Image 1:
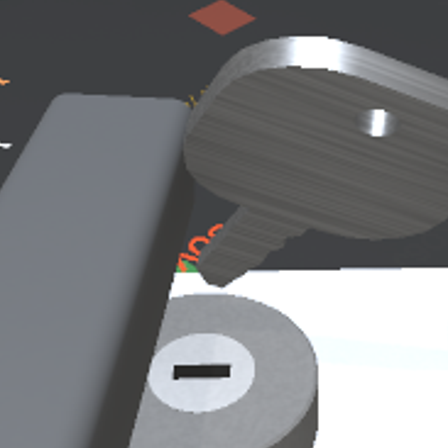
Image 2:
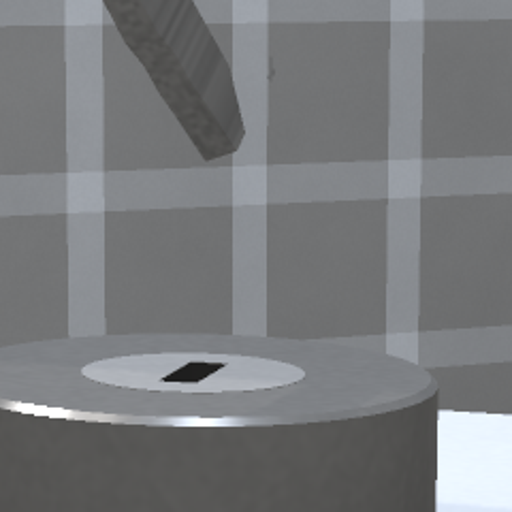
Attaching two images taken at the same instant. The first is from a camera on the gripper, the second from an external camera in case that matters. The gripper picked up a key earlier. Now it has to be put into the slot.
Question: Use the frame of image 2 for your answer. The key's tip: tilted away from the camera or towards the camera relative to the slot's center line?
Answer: Away
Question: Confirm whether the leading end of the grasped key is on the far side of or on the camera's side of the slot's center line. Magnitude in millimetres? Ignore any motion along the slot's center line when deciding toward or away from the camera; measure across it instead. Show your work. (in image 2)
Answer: Image 2: tip at [225, 147], slot at [193, 373]
Image 1: tip at [216, 278], slot at [201, 371]
Let g be the gap along the axis, d the offset away from image 2's camera, and s the offset to the right in image 2
s ≈ 1.7 mm
In image 2 it looks 12.3 mm out along the axis: 0.98 g + 0.18 d = 12.3
In image 1 it looks 2.4 mm across the axis (right is positive): -0.98 d - 0.17 s = 2.4
Solving: g = 13.1 mm, d = -2.7 mm
So: 2.7 mm to the camera's side
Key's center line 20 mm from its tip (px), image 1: [283, 207]
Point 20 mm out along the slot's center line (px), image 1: [191, 247]
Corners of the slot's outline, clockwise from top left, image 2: [157, 381], [191, 362], [228, 364], [196, 384]
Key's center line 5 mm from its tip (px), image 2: [181, 70]
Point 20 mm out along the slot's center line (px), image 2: [193, 11]
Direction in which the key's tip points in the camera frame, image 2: [0.39, 0.73, 0.56]
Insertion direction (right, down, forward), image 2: [-0.04, 0.96, 0.28]
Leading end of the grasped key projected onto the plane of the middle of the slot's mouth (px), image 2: [225, 382]
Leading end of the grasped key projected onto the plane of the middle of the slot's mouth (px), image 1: [221, 356]
